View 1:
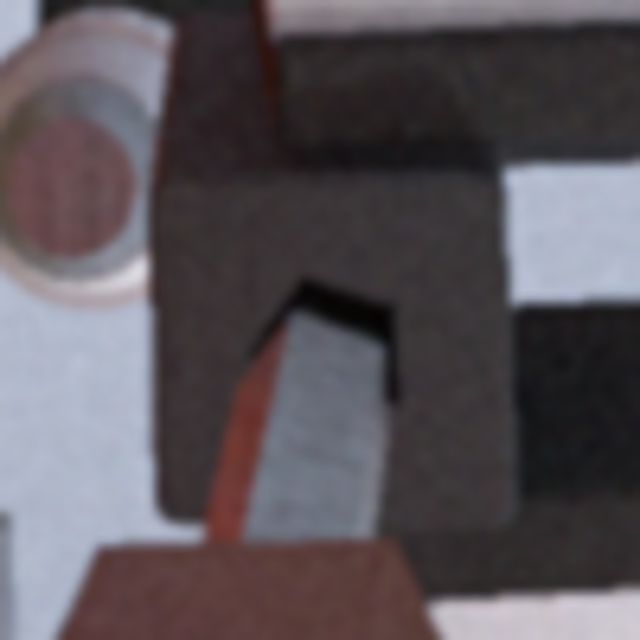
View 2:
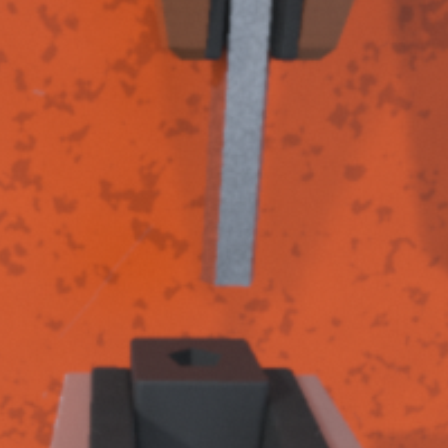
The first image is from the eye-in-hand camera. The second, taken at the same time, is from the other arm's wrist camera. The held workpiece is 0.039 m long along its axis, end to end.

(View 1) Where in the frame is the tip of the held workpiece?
(319, 390)
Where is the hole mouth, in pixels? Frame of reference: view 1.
(330, 354)
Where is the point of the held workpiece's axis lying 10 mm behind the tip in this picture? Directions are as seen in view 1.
(298, 500)
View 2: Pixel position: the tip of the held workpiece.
(228, 282)
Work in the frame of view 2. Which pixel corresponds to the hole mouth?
(195, 357)
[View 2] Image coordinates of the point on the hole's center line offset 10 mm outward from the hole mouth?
(199, 295)
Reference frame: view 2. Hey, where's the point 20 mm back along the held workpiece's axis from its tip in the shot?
(237, 140)
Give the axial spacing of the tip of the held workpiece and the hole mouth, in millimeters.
12.0
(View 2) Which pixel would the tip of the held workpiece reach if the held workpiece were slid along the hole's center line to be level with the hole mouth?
(222, 356)
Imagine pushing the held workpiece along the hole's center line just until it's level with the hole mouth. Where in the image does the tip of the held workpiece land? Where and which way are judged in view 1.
(320, 277)
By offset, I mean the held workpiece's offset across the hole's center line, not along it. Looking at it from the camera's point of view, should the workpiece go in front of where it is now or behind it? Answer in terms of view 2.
front
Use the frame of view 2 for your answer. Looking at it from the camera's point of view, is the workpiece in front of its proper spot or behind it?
behind
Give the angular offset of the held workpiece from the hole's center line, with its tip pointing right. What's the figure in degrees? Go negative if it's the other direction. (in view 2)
1
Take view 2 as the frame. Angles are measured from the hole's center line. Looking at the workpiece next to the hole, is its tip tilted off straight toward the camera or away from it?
Its tip is tilted off toward the camera.
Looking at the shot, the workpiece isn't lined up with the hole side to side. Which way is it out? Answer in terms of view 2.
Right
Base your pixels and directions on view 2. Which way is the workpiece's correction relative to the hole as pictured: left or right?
Left
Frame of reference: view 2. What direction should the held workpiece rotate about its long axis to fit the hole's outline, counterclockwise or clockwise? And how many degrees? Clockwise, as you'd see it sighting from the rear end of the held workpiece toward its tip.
0°
